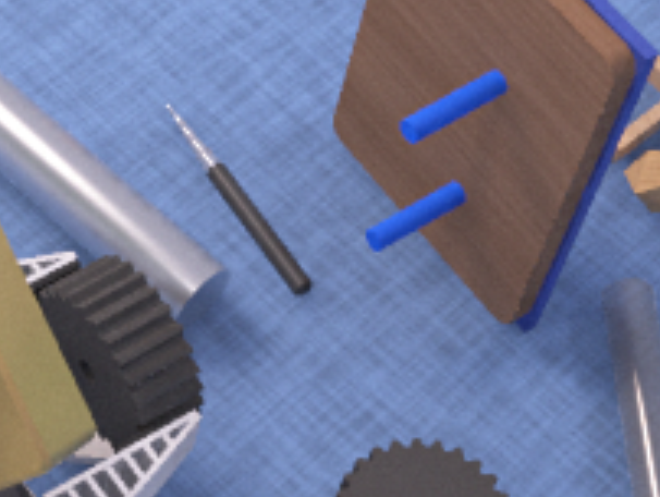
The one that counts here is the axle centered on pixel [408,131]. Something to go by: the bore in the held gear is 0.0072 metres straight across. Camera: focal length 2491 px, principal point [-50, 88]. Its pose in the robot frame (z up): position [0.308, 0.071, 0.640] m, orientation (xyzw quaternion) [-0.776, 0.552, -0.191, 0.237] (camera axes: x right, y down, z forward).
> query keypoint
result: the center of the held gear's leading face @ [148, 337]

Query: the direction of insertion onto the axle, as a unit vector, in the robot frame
[0.78, -0.62, 0.00]
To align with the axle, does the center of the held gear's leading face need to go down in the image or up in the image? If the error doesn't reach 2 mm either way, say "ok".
Up
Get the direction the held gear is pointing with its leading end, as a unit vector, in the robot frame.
[0.78, -0.62, 0.00]
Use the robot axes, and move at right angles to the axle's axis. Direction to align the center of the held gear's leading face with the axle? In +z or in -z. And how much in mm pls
+z, 39 mm
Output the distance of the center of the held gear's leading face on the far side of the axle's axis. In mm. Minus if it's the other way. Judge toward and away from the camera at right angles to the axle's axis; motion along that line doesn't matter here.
37
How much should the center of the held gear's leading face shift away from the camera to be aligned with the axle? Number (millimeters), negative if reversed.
-37
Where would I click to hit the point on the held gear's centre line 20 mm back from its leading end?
[88, 371]
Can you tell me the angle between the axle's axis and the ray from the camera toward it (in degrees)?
62 degrees
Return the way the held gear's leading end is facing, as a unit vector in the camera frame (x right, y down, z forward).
[0.84, -0.43, 0.34]
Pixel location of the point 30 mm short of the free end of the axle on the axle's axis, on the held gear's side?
[320, 180]
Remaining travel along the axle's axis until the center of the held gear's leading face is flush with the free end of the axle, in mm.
80 mm
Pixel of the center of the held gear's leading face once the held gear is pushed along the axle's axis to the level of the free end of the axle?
[379, 206]
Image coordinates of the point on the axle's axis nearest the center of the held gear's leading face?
[167, 265]
